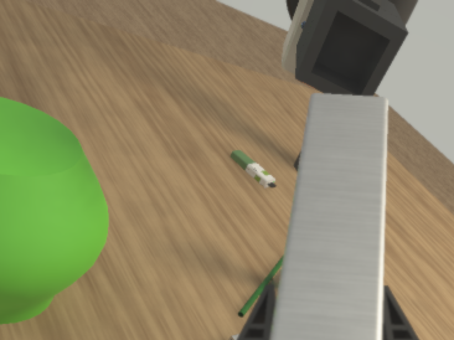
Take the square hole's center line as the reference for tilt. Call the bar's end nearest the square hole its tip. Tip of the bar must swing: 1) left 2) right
1
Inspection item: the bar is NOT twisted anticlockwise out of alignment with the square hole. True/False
False
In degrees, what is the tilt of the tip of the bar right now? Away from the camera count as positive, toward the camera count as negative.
-11°
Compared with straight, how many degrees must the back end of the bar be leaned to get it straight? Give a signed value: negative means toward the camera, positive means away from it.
-11°
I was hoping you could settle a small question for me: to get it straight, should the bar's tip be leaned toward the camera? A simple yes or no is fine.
No
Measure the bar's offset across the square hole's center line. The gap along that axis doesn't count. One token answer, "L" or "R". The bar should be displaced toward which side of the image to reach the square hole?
R
